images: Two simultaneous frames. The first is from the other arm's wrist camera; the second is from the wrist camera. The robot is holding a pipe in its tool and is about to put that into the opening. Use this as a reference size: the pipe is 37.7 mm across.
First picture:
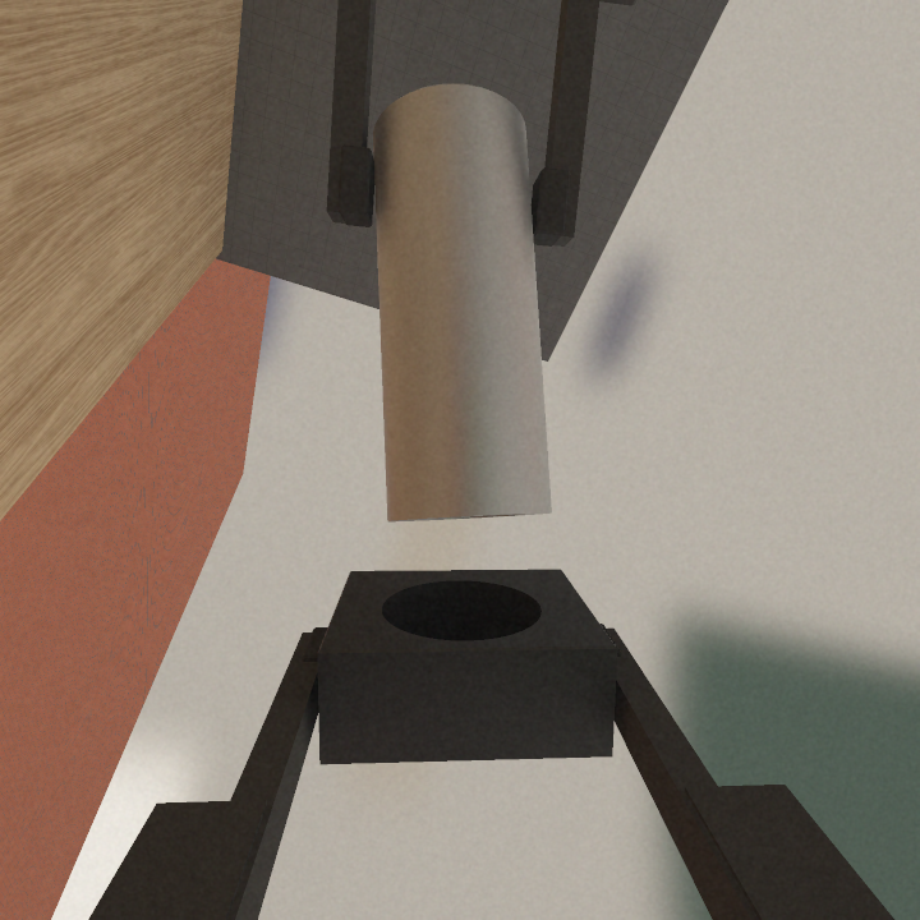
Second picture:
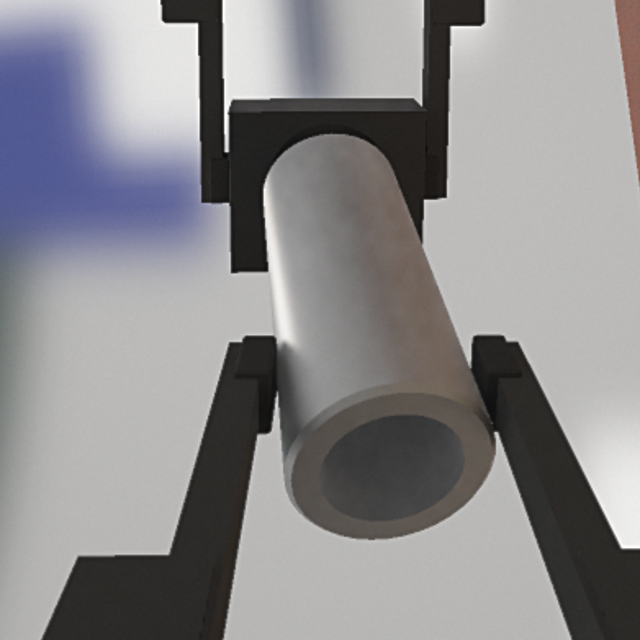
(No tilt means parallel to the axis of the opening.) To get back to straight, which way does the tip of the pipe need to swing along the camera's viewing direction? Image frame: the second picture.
Away from the camera

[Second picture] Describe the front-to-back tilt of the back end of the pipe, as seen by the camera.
Leaning away from the camera

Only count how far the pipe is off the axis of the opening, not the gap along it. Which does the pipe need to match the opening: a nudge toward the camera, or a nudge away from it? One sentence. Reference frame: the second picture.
It needs a nudge away from the camera.

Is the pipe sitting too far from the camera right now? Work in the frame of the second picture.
No

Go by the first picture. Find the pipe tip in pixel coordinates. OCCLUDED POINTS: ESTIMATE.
[469, 517]

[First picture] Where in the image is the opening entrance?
[461, 606]

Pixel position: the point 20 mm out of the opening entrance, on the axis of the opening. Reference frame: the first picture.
[462, 525]

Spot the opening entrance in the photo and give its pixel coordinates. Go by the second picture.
[329, 184]

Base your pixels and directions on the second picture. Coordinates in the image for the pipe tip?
[330, 193]

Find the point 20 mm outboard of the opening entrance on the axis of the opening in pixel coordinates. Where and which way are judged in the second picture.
[334, 203]

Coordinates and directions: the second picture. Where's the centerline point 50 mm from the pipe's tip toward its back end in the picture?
[356, 306]

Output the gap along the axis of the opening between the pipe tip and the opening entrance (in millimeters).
22.9 mm

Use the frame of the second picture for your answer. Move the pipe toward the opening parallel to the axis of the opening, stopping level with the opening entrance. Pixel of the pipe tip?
[325, 172]

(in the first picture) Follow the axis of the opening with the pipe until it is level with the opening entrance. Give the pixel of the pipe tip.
[468, 612]

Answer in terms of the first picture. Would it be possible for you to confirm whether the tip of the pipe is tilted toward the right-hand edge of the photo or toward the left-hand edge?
It is tilted toward the right-hand edge.

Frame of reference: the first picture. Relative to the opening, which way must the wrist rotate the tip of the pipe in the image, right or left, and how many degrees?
Left, 4 degrees
